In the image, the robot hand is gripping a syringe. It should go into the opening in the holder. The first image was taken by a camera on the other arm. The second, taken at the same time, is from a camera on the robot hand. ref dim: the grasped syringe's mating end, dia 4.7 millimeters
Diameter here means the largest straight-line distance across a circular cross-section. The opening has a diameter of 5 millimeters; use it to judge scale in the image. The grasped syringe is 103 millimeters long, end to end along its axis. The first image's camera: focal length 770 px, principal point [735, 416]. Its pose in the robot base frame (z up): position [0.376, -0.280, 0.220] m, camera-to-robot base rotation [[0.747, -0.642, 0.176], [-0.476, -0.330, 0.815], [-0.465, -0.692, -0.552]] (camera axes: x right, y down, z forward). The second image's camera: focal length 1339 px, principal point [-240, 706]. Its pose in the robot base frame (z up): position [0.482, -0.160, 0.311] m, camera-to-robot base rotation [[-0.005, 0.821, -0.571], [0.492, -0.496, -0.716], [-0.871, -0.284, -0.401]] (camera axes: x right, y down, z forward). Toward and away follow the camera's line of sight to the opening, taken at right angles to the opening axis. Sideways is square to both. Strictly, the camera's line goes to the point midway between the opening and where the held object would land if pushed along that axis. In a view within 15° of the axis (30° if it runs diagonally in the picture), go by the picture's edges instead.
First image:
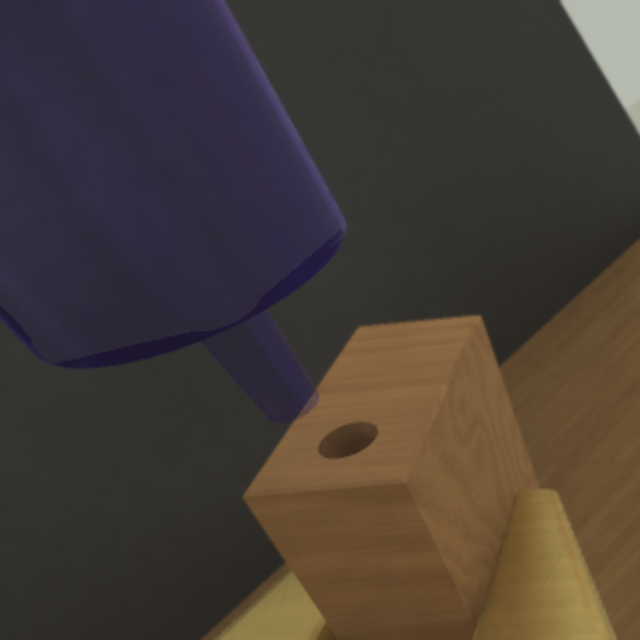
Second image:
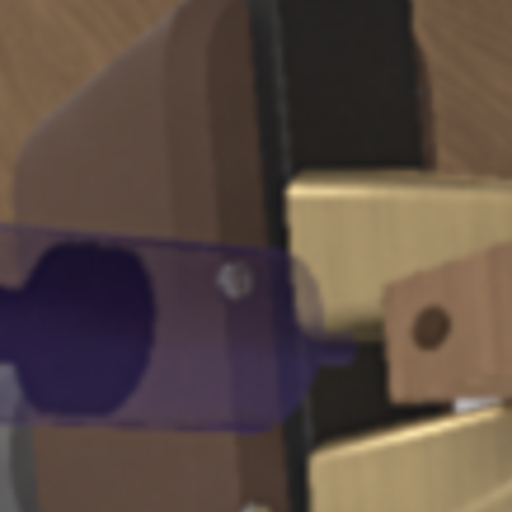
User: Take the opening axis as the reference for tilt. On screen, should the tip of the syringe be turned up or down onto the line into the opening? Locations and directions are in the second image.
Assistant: up
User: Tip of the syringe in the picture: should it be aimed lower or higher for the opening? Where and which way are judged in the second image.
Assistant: higher
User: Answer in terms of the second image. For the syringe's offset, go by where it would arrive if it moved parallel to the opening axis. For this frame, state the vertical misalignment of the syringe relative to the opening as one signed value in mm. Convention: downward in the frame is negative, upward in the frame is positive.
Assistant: -2.3 mm
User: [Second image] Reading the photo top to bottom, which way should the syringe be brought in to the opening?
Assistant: Toward the top
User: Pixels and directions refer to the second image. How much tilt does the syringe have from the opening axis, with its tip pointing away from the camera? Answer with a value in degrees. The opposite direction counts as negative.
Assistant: -5
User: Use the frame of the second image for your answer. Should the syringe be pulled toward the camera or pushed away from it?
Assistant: pulled
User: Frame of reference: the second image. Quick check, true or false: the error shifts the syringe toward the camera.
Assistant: False
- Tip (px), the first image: [294, 406]
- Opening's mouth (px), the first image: [348, 439]
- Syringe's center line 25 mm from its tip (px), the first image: [44, 64]
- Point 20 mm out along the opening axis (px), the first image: [235, 224]
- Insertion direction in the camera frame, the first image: [0.09, 0.78, 0.61]
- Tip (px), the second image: [343, 348]
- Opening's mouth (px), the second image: [430, 328]
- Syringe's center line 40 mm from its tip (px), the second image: [38, 328]
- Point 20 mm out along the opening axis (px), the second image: [299, 326]
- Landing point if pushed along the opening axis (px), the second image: [391, 349]
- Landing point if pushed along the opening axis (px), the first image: [335, 480]
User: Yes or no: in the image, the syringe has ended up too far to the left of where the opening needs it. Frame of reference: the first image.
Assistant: Yes
